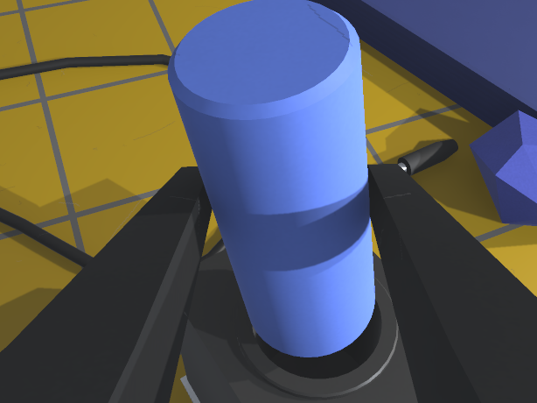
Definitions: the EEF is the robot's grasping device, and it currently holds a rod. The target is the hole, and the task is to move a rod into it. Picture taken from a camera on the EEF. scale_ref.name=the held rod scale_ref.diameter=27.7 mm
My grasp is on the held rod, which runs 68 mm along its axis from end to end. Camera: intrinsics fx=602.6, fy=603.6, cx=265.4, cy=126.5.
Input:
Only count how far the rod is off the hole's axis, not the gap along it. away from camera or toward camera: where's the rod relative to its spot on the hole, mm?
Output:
away from camera, 1 mm

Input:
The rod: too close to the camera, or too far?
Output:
Too far

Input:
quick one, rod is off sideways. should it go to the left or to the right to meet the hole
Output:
to the right

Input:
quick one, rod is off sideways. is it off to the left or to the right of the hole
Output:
to the left

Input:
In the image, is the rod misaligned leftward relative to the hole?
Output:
Yes

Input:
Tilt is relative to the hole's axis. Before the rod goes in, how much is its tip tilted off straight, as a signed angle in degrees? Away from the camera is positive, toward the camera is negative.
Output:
+4°

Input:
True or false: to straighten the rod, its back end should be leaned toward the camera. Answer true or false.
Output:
false

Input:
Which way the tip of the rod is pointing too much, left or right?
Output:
It points too much to the right.

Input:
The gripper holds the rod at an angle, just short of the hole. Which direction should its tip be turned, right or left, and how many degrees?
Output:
Left, 6 degrees
